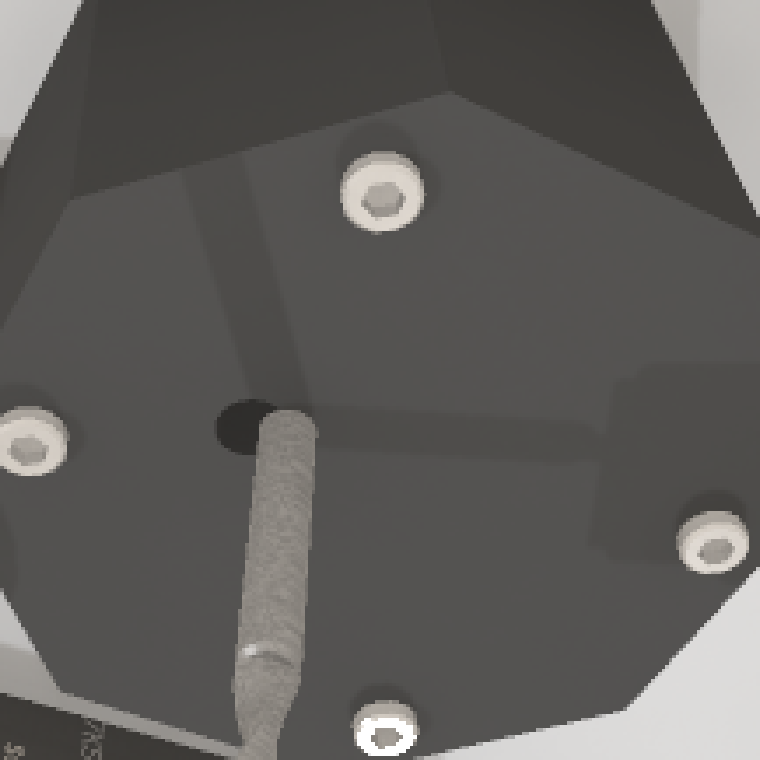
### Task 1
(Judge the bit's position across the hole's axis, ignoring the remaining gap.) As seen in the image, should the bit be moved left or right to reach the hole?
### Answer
Left
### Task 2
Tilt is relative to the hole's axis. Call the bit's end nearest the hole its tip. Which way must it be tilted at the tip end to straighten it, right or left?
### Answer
left
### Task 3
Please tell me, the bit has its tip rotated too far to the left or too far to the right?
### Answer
Too far to the right.
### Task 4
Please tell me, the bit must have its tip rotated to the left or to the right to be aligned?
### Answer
To the left.
